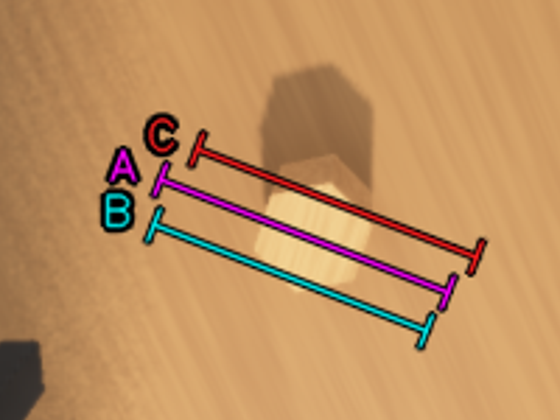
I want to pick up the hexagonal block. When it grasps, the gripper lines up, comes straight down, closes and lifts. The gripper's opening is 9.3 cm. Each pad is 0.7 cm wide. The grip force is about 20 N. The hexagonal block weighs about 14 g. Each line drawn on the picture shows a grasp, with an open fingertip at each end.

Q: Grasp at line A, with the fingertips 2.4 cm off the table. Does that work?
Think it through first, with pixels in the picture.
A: Open fingertips: (160, 179) and (447, 292)
Way in: clear.
The fingers overlap it by 0.4 cm from their tips.
Width at the pads: 3.1 cm
Once gripped, the pads press on it head-on.
Weight: about 14 g
Center of mass: (315, 220), 0.2 cm horizontally from the middle of where it's gripped
The pads can hold that.
Answer: Yes
